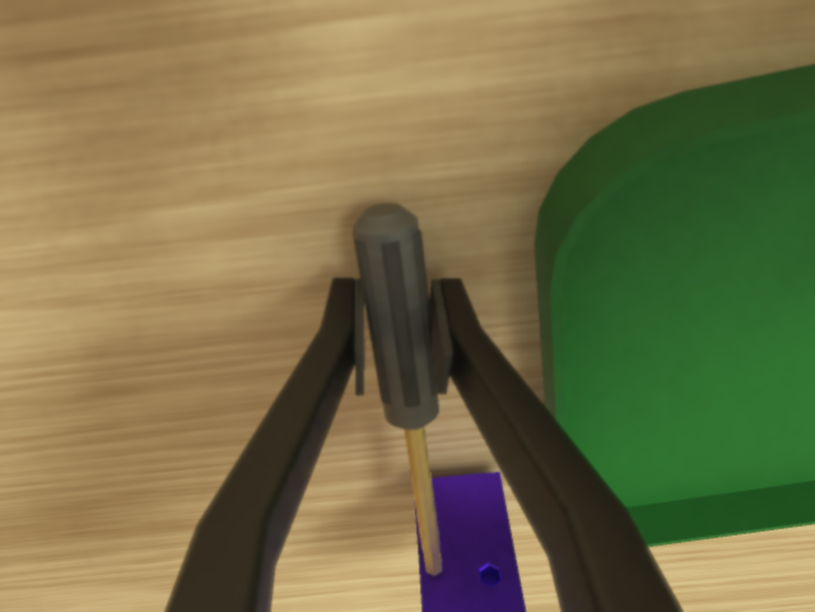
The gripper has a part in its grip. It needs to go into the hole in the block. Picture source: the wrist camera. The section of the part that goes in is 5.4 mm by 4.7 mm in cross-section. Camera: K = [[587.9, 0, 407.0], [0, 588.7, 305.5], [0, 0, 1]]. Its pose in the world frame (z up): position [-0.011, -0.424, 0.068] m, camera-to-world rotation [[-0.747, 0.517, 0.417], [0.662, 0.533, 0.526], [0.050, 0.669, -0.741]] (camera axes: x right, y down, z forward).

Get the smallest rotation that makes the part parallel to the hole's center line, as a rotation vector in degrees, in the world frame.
[-12, 9, -1]
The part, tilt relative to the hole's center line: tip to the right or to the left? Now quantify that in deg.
right, 1°
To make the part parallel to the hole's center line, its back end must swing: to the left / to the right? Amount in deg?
right, 1°
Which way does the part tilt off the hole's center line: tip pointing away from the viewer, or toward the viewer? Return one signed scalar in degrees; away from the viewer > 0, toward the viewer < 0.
-15
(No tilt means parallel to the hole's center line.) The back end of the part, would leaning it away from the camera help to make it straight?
No
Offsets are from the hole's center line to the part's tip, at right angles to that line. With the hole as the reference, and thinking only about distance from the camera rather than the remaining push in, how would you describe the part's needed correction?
Closer to the camera
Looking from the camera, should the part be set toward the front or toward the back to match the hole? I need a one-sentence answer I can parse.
It should be set toward the front.
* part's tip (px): (434, 568)
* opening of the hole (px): (490, 574)
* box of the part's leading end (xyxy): [426, 561, 442, 575]
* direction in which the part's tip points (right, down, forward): [0.12, 0.88, 0.46]
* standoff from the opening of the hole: 1.6 mm
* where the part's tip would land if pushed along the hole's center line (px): (434, 570)
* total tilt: 15°
